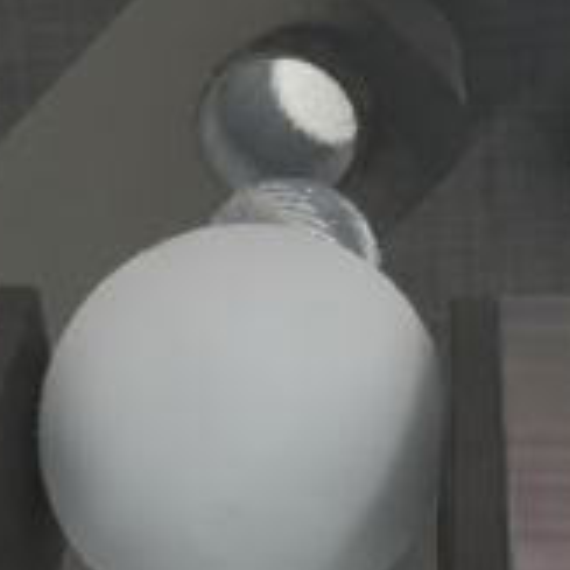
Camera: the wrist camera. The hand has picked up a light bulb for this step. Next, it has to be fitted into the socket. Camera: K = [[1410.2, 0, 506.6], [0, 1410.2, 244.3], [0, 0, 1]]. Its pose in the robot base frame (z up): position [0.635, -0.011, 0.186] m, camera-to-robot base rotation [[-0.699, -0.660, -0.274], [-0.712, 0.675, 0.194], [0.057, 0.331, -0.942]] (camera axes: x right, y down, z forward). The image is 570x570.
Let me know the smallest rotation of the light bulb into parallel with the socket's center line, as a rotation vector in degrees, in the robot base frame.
[0, 0, 0]
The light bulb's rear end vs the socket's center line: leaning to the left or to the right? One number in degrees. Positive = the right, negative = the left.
0.0
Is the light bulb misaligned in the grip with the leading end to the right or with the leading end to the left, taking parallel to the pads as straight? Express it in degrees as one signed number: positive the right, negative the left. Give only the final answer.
0.1
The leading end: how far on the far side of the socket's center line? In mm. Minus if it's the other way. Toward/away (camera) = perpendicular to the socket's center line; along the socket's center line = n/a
0
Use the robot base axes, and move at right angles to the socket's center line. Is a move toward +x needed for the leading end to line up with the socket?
yes
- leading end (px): [291, 257]
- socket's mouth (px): [281, 132]
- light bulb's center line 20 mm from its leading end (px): [264, 361]
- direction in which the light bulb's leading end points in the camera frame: [-0.06, -0.33, 0.94]
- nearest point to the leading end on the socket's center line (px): [241, 241]
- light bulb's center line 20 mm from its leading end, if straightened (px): [264, 361]
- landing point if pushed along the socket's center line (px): [320, 145]
